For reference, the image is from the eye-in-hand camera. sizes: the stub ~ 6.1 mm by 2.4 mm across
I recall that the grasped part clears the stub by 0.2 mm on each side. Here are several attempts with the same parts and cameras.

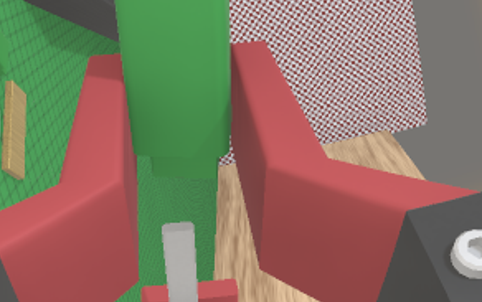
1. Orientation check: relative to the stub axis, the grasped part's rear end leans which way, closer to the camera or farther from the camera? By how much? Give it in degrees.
0°
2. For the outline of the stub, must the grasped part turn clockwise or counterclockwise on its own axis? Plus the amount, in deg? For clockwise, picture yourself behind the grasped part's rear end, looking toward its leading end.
Counterclockwise, 10°
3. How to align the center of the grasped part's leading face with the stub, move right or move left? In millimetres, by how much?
Left, 3 mm
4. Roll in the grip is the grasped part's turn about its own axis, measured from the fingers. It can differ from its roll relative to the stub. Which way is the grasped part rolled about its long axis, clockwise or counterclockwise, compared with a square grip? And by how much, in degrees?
Clockwise, 10°
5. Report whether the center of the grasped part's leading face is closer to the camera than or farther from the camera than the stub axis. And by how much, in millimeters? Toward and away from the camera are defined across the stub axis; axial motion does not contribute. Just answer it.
Farther, 2 mm

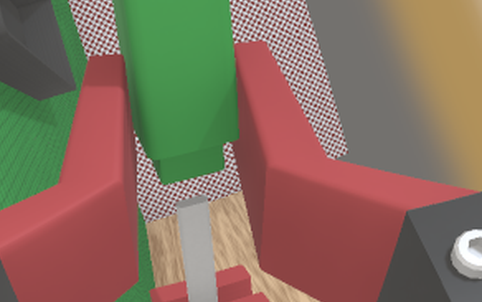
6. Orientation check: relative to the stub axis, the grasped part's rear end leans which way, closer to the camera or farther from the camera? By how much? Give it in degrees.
0°
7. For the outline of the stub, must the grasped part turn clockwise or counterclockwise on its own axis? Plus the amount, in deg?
0°
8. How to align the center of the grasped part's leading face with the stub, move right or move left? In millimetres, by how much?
0 mm
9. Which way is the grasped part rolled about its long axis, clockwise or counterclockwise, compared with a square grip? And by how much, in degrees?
Counterclockwise, 13°
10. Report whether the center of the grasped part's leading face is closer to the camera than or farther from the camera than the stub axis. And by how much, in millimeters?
0 mm

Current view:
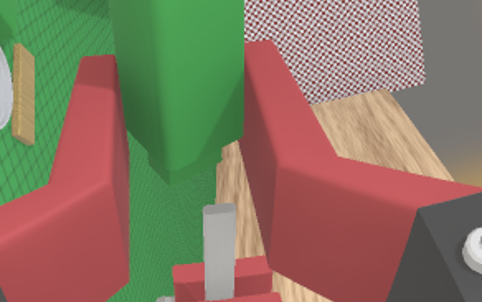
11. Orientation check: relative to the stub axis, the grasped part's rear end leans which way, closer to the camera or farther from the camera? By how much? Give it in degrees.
0°
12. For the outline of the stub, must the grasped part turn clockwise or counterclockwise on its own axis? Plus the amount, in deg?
Clockwise, 29°
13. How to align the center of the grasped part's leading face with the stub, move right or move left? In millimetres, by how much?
Right, 6 mm
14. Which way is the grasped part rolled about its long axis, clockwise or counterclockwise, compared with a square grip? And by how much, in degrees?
Counterclockwise, 29°
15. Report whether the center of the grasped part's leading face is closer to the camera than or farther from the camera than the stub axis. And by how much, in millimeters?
Farther, 6 mm

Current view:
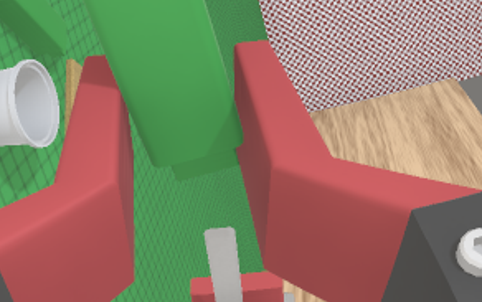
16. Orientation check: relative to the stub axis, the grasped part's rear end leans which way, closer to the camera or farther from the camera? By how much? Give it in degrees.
0°
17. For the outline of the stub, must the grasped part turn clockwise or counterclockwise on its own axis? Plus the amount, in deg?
Clockwise, 6°
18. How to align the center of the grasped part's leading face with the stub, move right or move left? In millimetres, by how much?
0 mm
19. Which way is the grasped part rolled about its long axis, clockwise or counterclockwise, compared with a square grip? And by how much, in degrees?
0°
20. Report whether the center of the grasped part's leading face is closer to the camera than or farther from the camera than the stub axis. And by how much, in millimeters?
Farther, 2 mm

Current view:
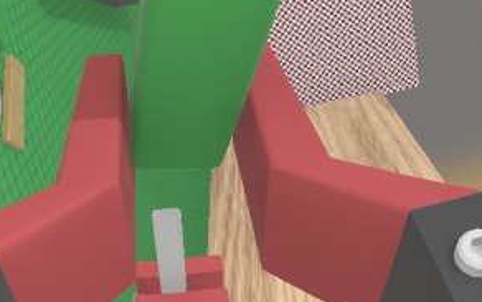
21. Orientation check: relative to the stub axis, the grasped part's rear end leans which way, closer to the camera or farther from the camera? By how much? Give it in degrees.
Closer, 18°
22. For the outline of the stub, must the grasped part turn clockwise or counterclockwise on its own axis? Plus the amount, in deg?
0°
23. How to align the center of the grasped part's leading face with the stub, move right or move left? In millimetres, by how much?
Left, 2 mm
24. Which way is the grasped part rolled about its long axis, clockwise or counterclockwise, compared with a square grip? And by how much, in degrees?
Clockwise, 1°
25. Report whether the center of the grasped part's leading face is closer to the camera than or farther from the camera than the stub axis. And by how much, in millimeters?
Closer, 2 mm

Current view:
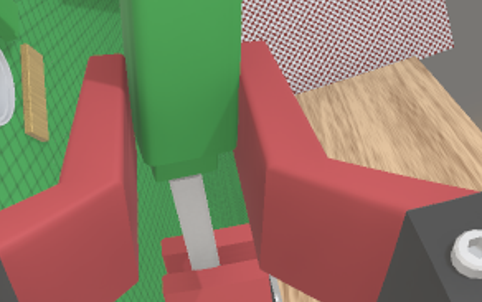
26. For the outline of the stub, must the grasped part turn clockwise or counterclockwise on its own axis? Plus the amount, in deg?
Clockwise, 11°
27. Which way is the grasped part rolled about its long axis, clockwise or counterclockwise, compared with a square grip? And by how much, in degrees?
Counterclockwise, 11°
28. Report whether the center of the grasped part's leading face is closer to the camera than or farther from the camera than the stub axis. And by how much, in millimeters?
0 mm

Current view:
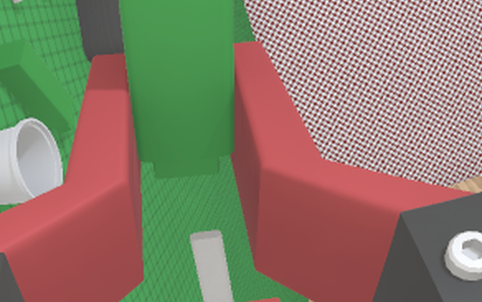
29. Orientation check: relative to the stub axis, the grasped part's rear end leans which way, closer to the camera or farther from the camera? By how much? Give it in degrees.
Closer, 13°
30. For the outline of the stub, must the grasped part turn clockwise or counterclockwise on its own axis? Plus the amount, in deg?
Clockwise, 5°
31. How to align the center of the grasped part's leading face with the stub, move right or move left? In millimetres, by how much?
Right, 1 mm
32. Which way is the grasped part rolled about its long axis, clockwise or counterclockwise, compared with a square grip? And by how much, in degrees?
Clockwise, 1°
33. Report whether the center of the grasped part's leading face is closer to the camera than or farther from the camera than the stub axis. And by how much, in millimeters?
Farther, 1 mm

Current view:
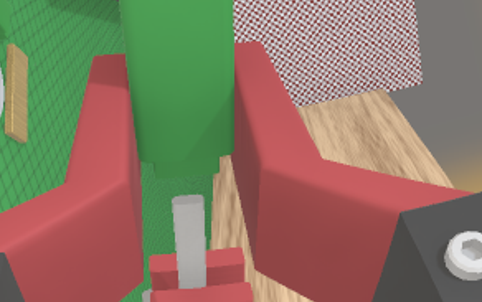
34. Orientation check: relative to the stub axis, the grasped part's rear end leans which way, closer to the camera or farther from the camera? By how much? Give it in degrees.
0°
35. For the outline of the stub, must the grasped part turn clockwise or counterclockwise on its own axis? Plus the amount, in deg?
0°
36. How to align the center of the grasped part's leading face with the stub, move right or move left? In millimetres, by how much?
0 mm
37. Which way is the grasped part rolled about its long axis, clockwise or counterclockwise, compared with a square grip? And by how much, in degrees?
0°
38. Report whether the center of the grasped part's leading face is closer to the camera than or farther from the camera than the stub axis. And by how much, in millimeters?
0 mm
